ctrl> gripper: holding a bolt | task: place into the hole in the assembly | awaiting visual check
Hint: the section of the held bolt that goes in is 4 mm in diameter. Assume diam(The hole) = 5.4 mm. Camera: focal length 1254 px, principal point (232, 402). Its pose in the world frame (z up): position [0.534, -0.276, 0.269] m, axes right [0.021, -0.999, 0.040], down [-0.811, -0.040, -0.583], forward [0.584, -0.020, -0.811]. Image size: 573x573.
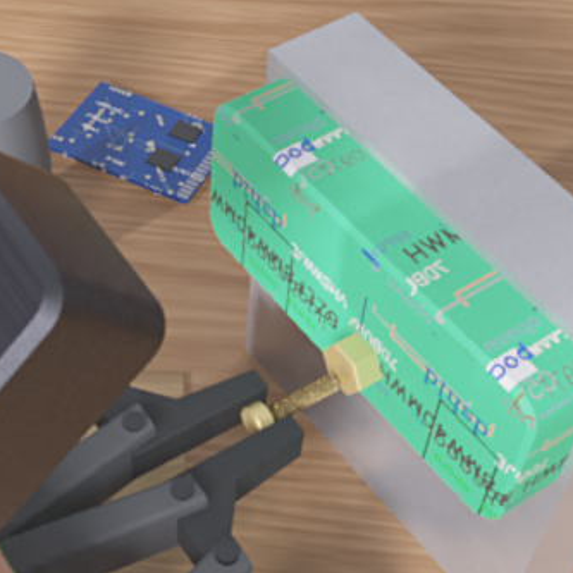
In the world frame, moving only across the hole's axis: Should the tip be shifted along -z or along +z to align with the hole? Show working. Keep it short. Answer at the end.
Move down in the image ≈ -1.3 mm, along [-0.71, -0.53, -0.47]
Move farther from the camera ≈ -2.8 mm, along [0.38, 0.28, -0.88]
z: -1.3 × -0.47 + -2.8 × -0.88 = 3.1 mm
So: +z

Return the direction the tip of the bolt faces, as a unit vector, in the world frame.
[0.57, -0.82, 0.01]

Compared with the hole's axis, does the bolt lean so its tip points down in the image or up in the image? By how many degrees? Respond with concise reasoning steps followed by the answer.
Tip at (332, 382)
10 mm back along its center line: (292, 403)
If it were straight, that would be at (293, 404)
The difference has a component of 1.3 px up in the image
At about 5.0 px/mm, that's 1.3 / 5.0 = 0.3 mm
Its tail end leans asin(0.3 / 10) = 2° that way, so its tip points down in the image
So: 2 deg down

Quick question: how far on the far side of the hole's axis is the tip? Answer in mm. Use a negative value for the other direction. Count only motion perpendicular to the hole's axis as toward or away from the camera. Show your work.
Tip at (332, 382), hole at (340, 370)
Gap along the axis ≈ 1.4 mm
Pushed straight in, it lands at (338, 379)
Its miss has a component of 6.3 px farther from the camera
Scale that way ≈ 2.2 px/mm
Offset = 6.3 / 2.2 = 2.9 mm
So: 2.9

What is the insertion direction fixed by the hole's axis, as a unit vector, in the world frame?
[0.60, -0.80, 0.00]

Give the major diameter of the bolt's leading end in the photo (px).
20

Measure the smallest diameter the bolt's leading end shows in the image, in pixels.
8

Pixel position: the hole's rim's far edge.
(335, 373)

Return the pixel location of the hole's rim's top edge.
(333, 359)

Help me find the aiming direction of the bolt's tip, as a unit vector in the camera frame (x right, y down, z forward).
[0.83, -0.44, 0.34]

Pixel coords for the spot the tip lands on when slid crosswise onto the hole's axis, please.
(334, 373)
